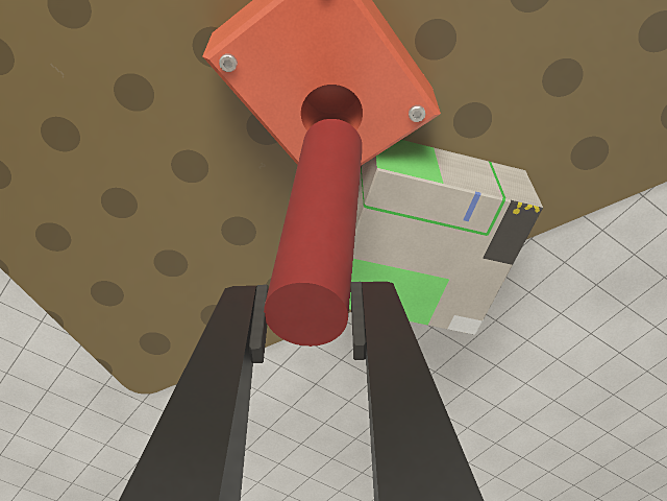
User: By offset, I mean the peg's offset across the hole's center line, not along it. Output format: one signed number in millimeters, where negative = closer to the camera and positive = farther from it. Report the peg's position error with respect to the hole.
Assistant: 3

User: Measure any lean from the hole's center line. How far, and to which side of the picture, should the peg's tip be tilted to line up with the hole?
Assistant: 5° to the left

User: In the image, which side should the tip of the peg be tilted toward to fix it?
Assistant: Left

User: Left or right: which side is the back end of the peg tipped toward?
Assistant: Left
